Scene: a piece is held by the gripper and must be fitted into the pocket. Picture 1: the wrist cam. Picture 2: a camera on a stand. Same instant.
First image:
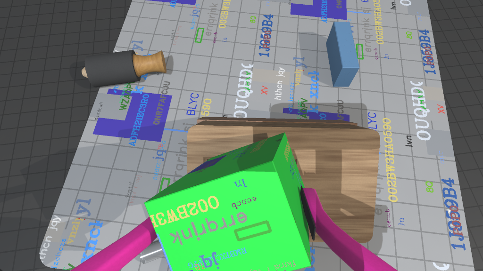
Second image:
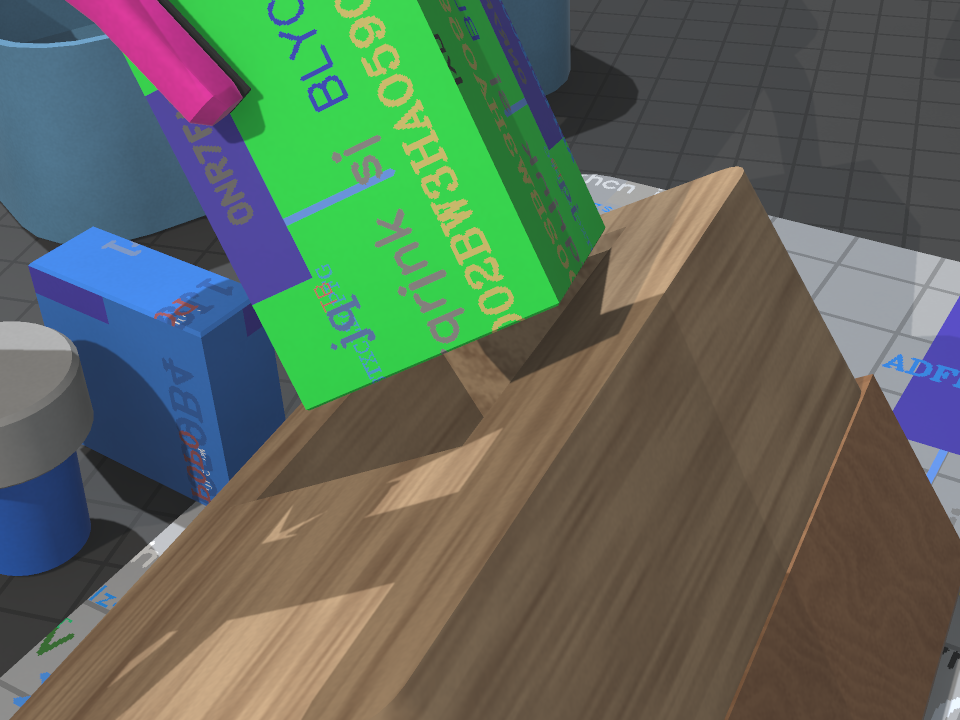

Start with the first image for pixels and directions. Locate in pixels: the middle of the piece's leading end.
[257, 173]
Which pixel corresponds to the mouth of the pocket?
[249, 194]
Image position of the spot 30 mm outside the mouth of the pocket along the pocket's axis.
[250, 211]
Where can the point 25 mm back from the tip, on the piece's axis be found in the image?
[251, 184]
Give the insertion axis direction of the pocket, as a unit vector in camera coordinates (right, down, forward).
[0.00, -0.12, 0.99]
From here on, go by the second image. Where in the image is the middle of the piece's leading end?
[469, 312]
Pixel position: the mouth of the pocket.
[431, 363]
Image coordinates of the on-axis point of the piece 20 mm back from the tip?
[408, 186]
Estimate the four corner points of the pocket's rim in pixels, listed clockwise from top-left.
[413, 307], [612, 236], [457, 440], [241, 497]
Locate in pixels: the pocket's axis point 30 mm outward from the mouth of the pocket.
[326, 199]
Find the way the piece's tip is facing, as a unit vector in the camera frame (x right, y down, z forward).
[0.43, 0.89, 0.18]
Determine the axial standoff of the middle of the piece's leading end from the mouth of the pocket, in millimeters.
7.6
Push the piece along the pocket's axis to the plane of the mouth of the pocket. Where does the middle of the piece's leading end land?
[496, 355]
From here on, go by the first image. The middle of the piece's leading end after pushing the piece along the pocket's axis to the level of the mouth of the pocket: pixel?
[257, 170]
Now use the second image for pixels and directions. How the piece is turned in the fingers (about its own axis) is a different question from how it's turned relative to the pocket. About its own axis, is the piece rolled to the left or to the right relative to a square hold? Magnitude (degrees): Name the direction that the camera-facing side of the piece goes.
22 degrees right
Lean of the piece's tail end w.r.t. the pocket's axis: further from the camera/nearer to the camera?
further
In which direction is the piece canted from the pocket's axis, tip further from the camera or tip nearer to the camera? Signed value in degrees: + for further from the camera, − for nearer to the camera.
-8
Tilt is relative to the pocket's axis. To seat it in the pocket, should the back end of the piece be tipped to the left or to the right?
left
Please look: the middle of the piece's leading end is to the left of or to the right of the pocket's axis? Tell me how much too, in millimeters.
8.7 mm right
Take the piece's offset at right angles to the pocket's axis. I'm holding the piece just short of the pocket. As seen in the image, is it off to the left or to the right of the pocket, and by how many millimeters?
To the right, 8.7 mm
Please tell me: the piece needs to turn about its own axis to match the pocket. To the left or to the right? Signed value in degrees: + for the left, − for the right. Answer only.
22
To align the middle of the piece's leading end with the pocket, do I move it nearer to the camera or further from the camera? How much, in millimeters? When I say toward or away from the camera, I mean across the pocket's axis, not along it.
14.0 mm further
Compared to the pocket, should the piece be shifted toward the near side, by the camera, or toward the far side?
Toward the far side, 14.0 mm.
